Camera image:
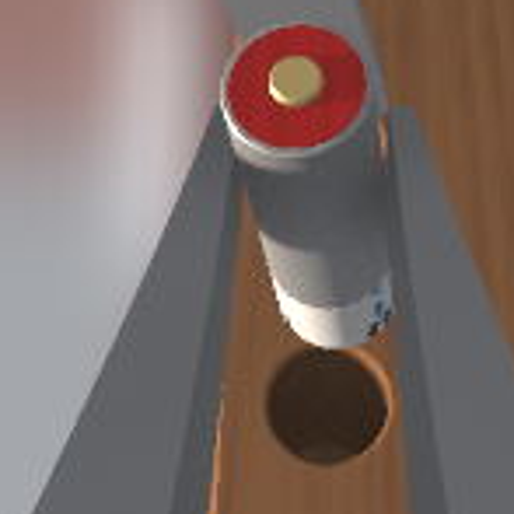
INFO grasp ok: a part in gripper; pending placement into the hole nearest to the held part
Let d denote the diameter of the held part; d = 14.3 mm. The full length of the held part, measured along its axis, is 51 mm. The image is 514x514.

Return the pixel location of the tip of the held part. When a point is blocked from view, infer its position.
[338, 290]
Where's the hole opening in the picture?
[328, 401]
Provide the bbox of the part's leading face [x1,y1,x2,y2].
[279, 234, 398, 349]
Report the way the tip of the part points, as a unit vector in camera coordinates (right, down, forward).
[0.07, 0.60, 0.80]
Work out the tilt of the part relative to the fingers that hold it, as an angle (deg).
50
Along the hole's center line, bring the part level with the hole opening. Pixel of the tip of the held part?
[334, 398]
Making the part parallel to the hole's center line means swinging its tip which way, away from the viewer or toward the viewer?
toward
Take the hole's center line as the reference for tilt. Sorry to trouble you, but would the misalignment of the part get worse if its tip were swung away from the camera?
Yes
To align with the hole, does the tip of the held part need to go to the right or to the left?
left
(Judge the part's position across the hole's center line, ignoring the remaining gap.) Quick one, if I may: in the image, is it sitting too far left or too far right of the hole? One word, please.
right
